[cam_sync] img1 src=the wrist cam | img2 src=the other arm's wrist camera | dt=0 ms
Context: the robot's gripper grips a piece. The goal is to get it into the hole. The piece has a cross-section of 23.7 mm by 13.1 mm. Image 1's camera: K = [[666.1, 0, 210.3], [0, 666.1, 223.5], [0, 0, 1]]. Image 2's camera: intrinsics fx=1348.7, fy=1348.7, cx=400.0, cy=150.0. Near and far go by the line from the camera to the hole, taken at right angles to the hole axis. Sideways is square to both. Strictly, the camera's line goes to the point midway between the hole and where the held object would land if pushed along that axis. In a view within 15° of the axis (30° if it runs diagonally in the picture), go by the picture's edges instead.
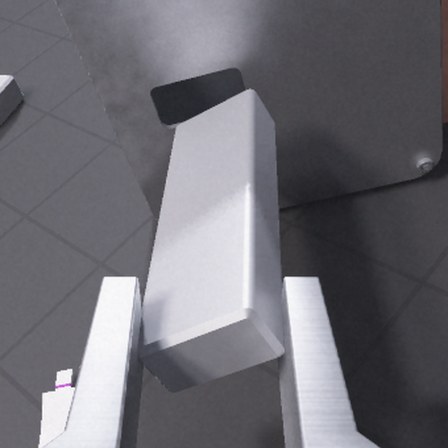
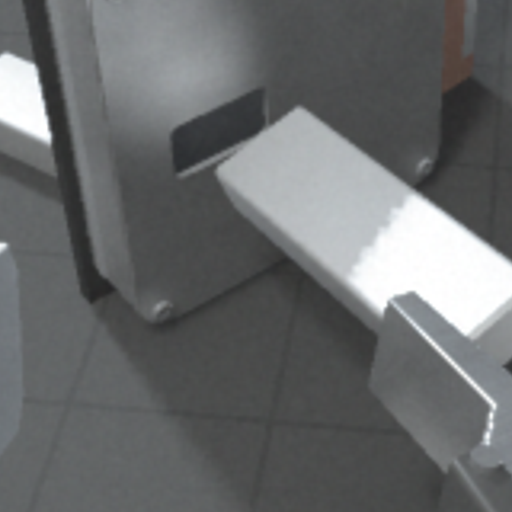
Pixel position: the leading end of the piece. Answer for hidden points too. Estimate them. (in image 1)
(225, 125)
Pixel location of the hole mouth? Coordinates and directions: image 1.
(200, 99)
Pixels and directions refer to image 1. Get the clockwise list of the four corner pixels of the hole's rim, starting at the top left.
(147, 89), (239, 65), (250, 109), (163, 130)
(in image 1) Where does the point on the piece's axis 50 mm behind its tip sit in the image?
(216, 248)
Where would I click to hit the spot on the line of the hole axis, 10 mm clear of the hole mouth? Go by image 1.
(201, 121)
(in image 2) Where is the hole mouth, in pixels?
(221, 132)
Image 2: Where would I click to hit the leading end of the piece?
(266, 155)
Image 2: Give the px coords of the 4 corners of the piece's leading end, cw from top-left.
(217, 168), (296, 109), (313, 143), (237, 202)
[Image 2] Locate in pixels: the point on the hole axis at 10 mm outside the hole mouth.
(248, 155)
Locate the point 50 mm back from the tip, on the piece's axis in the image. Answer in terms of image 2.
(402, 266)
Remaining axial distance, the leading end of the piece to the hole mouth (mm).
8.6 mm
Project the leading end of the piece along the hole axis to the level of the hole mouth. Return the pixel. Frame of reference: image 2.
(243, 135)
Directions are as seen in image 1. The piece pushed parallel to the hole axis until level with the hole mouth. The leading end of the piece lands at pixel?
(222, 105)
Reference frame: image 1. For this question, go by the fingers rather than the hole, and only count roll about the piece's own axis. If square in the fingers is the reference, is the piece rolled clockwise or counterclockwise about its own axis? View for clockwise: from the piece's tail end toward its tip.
counterclockwise
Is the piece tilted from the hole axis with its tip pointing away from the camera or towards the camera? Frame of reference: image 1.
away
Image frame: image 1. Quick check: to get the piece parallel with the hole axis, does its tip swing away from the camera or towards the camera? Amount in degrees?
towards, 7.7°
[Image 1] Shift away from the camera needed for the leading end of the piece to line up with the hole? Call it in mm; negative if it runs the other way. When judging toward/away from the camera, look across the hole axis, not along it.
-2.8
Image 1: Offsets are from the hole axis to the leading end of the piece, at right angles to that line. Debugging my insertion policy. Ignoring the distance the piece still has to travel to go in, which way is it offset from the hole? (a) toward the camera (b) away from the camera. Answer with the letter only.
b
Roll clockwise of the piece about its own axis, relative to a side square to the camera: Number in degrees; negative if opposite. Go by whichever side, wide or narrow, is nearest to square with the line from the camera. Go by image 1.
-34.0
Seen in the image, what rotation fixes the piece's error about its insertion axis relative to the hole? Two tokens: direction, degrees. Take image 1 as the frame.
clockwise 16.5
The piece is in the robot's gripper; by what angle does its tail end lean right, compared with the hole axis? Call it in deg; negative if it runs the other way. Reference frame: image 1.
-5.7
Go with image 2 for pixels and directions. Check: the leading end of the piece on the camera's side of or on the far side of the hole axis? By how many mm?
far side, 6.1 mm
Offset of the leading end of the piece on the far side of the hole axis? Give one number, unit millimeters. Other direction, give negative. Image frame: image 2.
6.1
